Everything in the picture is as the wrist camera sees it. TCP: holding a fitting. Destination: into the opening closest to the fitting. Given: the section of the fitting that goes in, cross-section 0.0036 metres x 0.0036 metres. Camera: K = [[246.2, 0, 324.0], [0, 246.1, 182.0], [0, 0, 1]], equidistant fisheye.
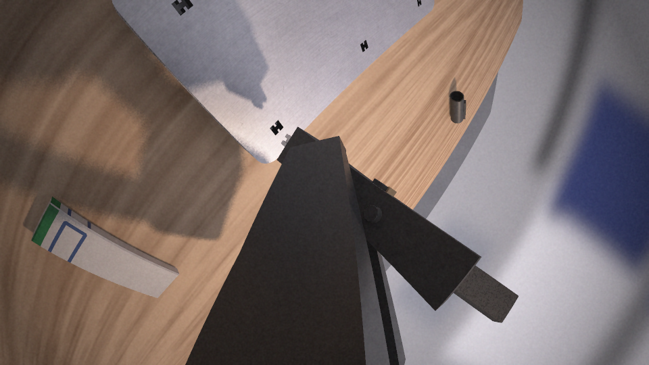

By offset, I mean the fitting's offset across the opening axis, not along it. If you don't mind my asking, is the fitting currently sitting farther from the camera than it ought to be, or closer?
closer
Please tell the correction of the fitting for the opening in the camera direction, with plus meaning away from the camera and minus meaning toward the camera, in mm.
+1.3 mm
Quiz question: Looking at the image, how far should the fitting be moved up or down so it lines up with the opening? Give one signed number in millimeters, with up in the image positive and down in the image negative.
+1.7 mm
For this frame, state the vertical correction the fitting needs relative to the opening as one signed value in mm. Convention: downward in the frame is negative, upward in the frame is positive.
+1.7 mm
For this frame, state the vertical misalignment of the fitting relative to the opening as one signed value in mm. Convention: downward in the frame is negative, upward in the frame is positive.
-1.7 mm
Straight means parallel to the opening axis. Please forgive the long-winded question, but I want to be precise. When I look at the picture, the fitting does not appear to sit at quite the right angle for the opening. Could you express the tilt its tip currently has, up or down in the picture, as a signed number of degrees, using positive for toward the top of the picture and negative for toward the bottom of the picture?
+3°
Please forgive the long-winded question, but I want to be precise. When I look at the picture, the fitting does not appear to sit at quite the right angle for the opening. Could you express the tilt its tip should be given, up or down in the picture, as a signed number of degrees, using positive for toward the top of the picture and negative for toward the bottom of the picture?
-3°
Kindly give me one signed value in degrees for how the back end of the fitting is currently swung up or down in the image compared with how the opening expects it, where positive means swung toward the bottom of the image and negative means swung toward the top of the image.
+3°
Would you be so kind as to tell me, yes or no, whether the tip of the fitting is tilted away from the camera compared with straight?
Yes
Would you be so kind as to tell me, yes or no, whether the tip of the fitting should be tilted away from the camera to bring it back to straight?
No
